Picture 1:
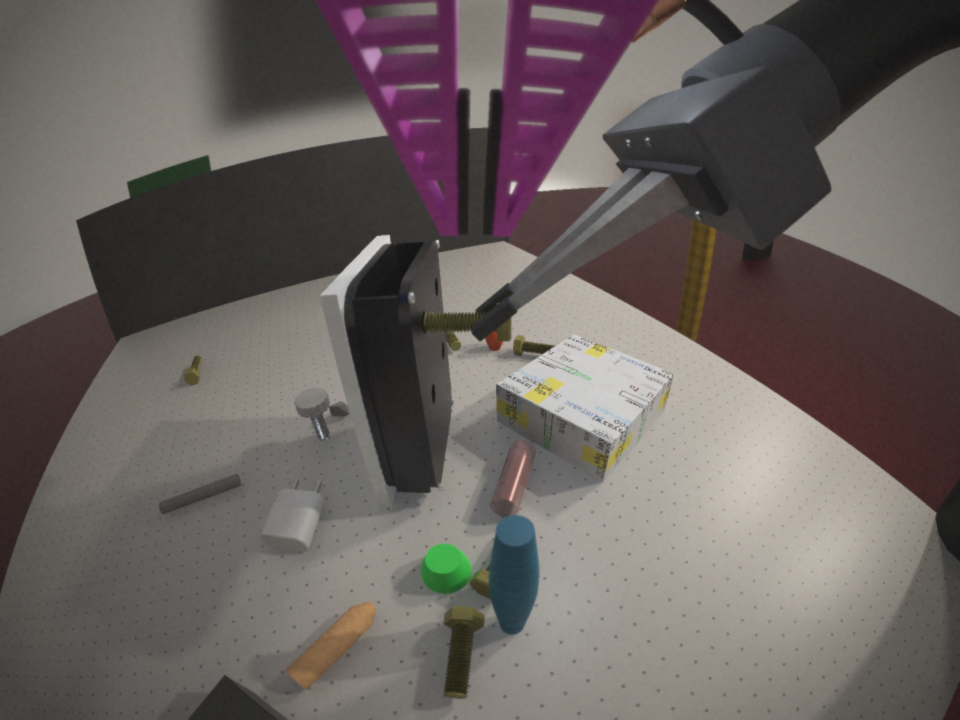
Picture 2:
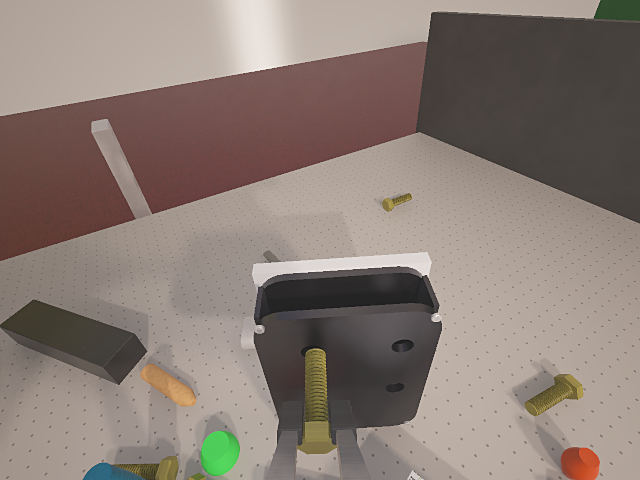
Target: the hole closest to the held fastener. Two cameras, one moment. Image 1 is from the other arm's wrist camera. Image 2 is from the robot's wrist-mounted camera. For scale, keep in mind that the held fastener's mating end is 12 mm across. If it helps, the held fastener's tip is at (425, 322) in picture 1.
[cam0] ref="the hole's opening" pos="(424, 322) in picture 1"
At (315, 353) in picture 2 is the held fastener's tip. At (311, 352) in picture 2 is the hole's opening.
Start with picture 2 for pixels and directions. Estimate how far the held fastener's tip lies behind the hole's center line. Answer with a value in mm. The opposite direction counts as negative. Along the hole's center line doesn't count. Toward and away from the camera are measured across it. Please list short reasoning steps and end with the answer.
Picture 2: leading end at (315, 353), hole at (311, 352)
Picture 1: leading end at (425, 322), hole at (424, 322)
Let g be the gap along the axis, d the offset away from picture 2's camera, and s the offset to the right in picture 2
s ≈ 2.0 mm
In picture 2 it looks 0.9 mm out along the axis: 0.85 g + 0.53 d = 0.9
In picture 1 it looks 0.4 mm across the axis (down is positive): 0.92 d - 0.39 s = 0.4
Solving: g = 0.3 mm, d = 1.3 mm
Answer: 1.3
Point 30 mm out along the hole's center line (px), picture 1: (477, 320)
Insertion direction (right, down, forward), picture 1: [-1.00, 0.02, 0.06]
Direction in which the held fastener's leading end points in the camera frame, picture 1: [-1.00, 0.00, 0.06]
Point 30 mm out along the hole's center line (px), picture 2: (313, 404)
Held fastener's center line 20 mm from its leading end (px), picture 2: (316, 387)
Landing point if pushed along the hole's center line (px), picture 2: (315, 353)
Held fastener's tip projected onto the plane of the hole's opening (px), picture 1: (425, 322)
